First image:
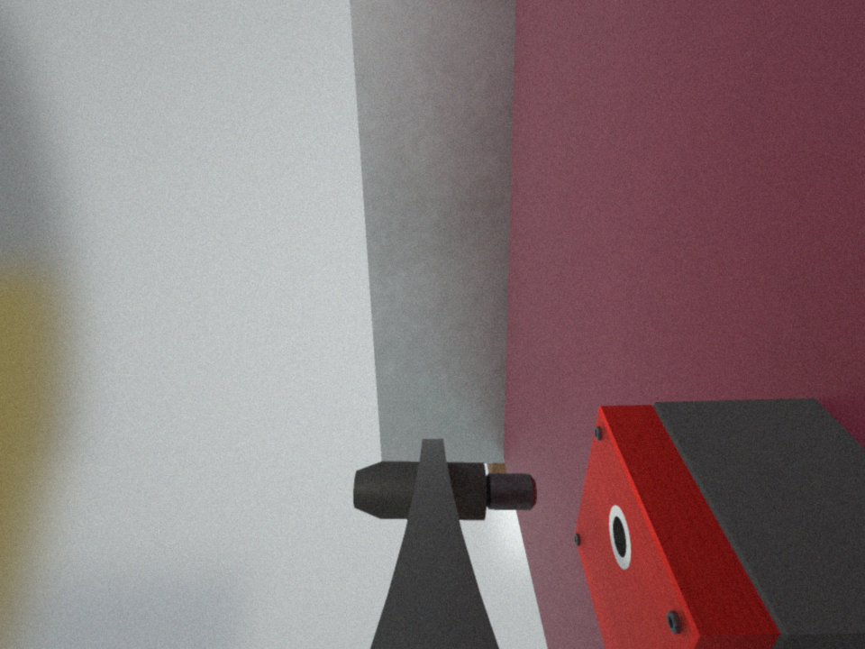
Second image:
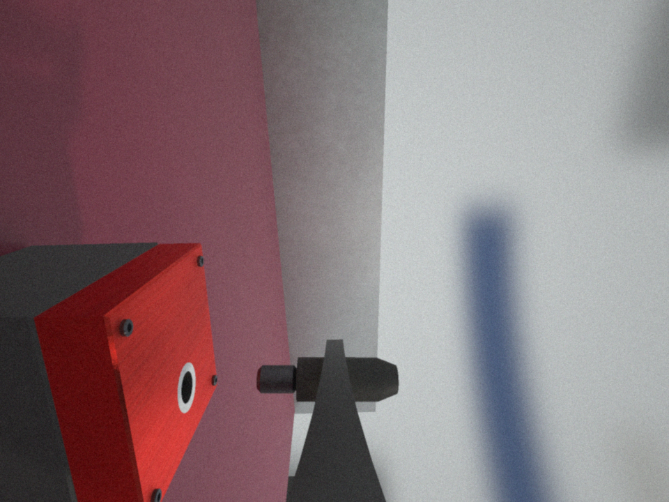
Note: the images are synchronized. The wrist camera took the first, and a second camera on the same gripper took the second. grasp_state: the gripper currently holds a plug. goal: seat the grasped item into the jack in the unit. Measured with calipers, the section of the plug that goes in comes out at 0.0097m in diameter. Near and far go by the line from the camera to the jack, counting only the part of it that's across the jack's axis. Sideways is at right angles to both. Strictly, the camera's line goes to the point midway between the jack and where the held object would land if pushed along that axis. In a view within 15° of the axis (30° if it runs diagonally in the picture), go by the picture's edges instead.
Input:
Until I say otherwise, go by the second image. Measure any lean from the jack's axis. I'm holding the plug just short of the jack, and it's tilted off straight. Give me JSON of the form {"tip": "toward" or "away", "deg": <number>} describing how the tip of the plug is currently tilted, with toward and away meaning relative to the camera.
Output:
{"tip": "toward", "deg": 2}
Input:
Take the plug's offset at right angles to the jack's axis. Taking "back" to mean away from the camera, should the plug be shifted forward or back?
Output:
forward
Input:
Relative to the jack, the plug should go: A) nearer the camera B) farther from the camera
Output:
A
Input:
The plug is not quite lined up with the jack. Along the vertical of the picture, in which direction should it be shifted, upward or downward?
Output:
Downward
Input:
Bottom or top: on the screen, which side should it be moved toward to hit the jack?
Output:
bottom
